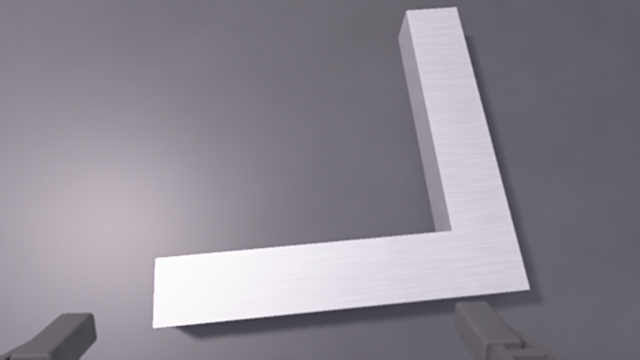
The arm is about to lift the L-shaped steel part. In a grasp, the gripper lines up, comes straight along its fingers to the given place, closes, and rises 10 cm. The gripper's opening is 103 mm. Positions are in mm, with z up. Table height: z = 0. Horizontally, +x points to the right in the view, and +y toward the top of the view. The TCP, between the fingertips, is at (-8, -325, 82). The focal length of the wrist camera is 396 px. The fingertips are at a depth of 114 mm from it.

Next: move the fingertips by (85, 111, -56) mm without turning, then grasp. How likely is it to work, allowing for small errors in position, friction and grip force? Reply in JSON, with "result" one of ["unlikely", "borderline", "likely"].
{"result": "unlikely"}

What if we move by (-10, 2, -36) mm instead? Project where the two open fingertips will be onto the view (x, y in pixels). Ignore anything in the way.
(121, 318) and (395, 310)

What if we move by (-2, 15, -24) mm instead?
(133, 280) and (422, 272)

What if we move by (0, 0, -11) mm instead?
(115, 325) and (442, 316)

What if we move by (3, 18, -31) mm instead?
(156, 274) and (430, 267)

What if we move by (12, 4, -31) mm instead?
(176, 312) and (457, 304)

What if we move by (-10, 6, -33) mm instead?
(119, 307) and (397, 299)
